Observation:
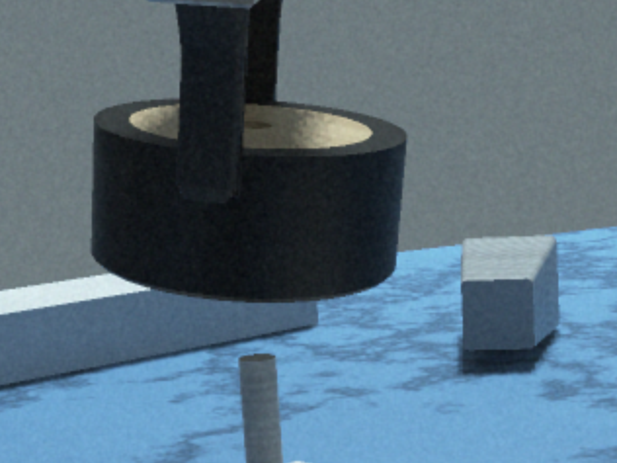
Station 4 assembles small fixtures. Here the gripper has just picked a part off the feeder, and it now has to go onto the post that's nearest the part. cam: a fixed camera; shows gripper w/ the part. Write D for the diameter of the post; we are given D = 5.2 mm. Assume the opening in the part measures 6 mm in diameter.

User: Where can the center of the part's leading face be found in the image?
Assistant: (243, 259)

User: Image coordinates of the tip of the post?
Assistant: (256, 357)

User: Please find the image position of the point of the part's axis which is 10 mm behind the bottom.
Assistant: (247, 192)

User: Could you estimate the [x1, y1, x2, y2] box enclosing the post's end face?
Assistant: [238, 353, 275, 361]

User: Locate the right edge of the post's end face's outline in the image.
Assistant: (275, 356)

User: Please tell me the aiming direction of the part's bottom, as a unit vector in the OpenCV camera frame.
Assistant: [-0.06, 0.95, 0.32]

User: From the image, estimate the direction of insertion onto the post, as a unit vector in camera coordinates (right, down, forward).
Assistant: [0.07, 0.98, 0.20]

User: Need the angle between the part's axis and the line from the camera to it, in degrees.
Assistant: 74.8

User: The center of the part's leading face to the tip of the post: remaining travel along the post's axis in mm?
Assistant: 11.9 mm

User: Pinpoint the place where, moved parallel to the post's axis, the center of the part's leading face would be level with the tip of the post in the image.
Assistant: (249, 339)

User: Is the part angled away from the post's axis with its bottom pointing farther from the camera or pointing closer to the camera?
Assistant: Farther

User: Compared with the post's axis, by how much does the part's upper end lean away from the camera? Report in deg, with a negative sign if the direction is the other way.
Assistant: -7.4

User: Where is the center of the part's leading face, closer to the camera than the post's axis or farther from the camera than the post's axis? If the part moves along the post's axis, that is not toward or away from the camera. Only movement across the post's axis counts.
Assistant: Farther

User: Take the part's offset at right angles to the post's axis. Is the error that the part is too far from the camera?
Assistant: Yes

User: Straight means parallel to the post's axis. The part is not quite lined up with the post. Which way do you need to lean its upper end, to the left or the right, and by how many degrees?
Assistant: To the left, 7.0°
